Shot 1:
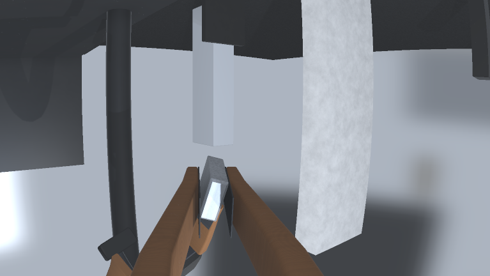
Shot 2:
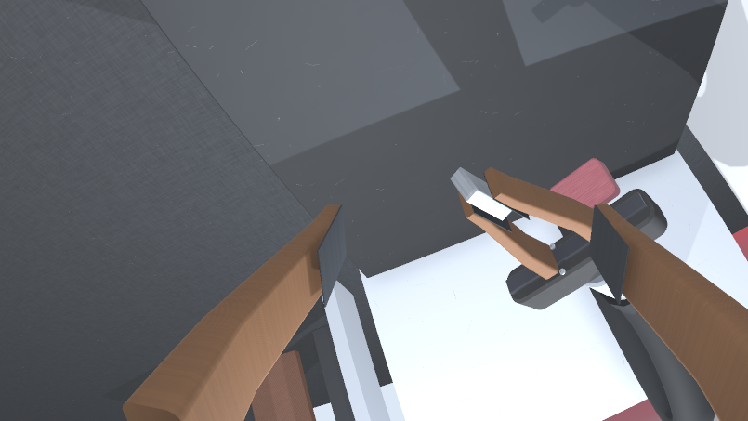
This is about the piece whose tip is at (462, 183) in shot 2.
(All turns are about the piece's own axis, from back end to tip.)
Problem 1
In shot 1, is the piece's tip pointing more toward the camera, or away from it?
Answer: away
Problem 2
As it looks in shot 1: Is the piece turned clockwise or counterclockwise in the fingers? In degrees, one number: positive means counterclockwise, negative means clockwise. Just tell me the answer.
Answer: -15
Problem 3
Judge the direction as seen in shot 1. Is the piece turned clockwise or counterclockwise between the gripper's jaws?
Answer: clockwise
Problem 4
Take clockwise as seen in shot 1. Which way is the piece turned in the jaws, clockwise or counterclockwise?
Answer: clockwise
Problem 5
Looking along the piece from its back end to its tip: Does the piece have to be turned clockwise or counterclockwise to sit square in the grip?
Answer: counterclockwise
